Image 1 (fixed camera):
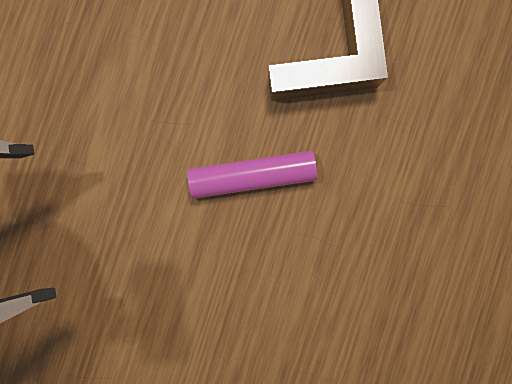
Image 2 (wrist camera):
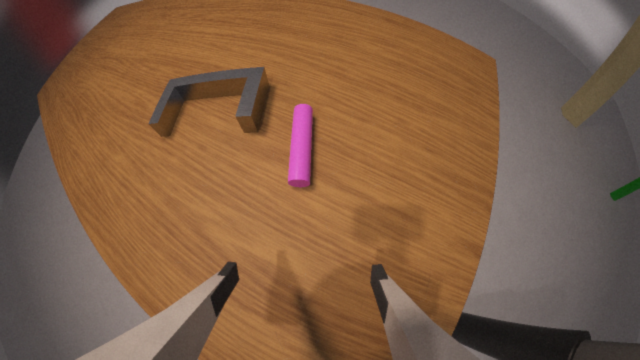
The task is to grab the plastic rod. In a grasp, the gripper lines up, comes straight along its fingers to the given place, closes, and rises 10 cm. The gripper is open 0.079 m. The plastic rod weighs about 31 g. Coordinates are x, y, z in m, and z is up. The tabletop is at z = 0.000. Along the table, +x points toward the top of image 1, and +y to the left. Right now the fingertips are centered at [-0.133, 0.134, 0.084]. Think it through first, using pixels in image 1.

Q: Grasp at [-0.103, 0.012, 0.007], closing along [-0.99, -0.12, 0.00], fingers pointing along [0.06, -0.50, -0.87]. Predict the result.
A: Open fingertips: [238, 124] and [251, 230]
Their height above the table: 0.007 m
Way in: clear.
The fingers overlap it by 0.020 m from their tips.
Width at the pads: 0.021 m
Once gripped, the pads press on it head-on.
Weight: about 31 g
Center of mass: [252, 174]
The pads can hold that.
Answer: It's held firmly, and lifts cleanly.
